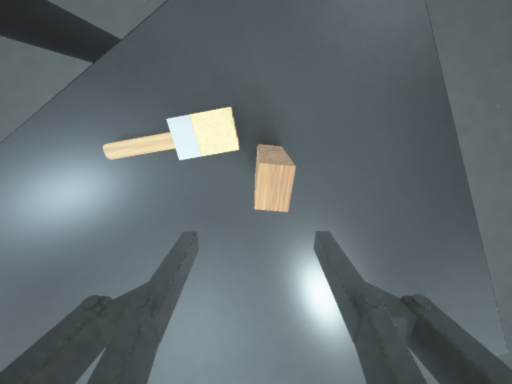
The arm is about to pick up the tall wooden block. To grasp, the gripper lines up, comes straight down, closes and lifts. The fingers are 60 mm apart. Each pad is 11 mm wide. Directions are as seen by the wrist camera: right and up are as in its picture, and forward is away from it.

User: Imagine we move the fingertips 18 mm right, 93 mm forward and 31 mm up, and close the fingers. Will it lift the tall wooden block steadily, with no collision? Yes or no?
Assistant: Yes
